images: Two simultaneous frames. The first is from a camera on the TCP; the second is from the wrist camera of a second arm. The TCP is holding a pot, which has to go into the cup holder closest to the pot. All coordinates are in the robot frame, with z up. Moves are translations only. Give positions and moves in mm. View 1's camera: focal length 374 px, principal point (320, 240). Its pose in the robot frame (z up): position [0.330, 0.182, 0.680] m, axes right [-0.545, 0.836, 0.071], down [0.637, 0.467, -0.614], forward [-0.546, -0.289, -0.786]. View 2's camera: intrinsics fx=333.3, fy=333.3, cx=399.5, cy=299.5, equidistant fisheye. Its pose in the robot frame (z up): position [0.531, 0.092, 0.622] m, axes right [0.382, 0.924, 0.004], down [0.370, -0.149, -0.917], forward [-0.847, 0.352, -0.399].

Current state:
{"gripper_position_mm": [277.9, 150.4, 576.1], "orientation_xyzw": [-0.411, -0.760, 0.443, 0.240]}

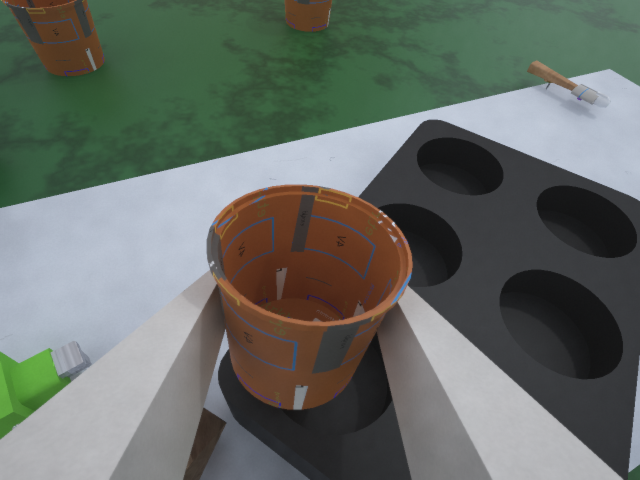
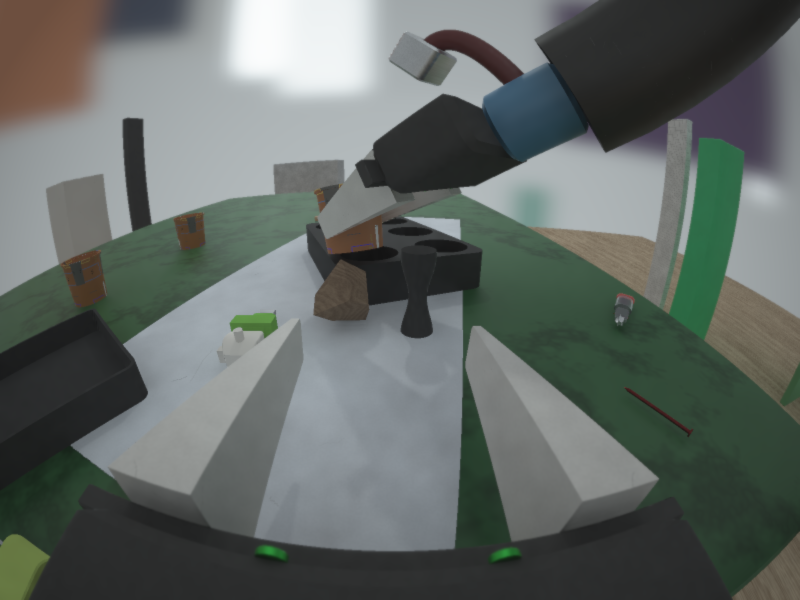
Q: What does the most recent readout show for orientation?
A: [-0.411, -0.760, 0.443, 0.240]

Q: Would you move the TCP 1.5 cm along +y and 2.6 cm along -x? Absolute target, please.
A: [251.9, 165.4, 576.1]
